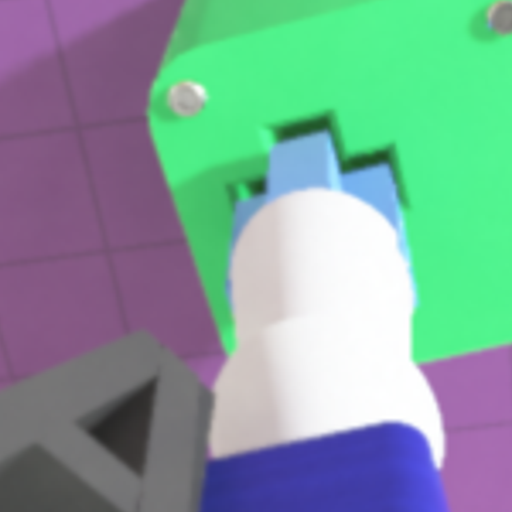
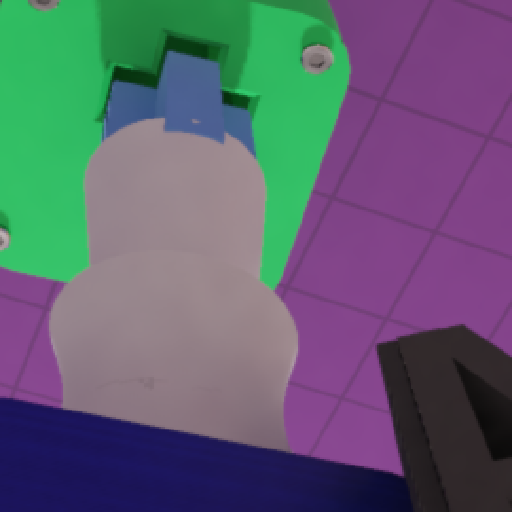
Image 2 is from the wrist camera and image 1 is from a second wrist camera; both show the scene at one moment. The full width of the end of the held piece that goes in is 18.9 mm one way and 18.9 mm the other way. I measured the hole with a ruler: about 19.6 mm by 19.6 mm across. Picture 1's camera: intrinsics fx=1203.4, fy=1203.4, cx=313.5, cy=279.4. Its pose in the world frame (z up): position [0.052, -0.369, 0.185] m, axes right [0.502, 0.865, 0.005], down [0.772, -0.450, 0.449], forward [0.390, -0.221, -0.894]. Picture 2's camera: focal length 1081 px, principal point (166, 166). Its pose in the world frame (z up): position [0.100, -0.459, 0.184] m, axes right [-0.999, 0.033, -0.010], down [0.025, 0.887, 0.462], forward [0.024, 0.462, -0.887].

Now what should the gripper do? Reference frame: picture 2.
It's lined up and straight, so slide it straight in.
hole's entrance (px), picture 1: (318, 197)
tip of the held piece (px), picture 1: (319, 207)
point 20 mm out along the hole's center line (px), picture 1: (320, 268)
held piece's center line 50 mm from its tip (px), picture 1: (326, 440)
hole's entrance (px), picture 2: (176, 107)
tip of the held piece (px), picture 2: (176, 116)
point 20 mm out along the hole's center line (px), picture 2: (176, 175)
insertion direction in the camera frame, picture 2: [0.01, -0.46, 0.89]
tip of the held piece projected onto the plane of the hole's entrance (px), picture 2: (176, 107)
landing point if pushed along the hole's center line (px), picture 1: (318, 197)
